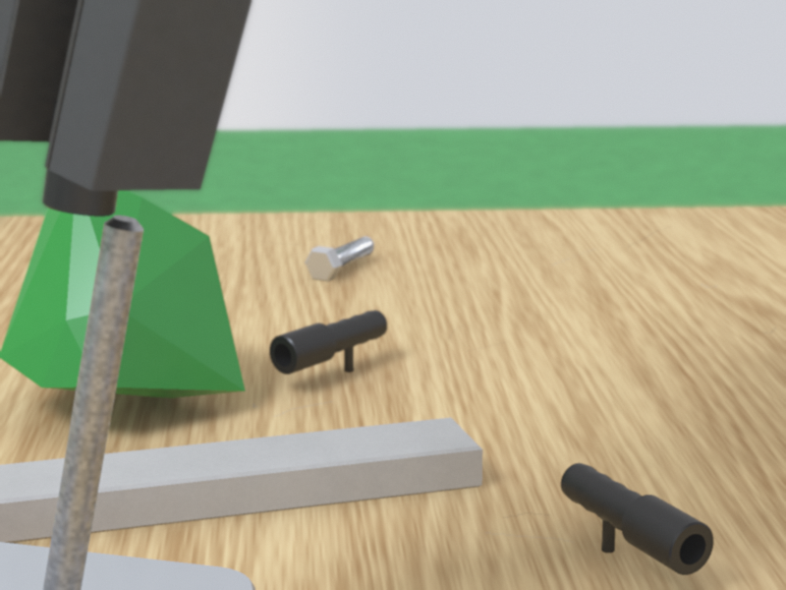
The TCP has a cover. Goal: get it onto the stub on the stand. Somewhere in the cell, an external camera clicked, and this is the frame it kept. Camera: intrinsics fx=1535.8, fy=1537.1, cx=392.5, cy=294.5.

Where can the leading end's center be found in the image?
(78, 209)
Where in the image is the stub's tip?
(125, 218)
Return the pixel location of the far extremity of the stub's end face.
(125, 216)
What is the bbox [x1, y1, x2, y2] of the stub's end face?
[113, 215, 136, 221]
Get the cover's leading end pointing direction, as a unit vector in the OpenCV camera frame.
[-0.17, 0.97, 0.19]
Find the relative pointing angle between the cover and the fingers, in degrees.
7
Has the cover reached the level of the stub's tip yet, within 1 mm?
yes
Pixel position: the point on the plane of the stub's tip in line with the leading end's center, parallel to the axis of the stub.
(77, 212)
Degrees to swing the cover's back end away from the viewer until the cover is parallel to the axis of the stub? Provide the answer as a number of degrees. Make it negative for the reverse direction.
-3
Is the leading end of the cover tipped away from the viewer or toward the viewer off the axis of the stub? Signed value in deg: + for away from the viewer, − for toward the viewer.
-3
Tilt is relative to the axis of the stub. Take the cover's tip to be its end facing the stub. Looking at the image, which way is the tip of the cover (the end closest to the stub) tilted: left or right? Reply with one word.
right
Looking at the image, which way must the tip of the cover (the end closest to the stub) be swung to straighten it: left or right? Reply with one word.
left
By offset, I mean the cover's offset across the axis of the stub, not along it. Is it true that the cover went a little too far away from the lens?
No
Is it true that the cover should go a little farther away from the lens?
Yes
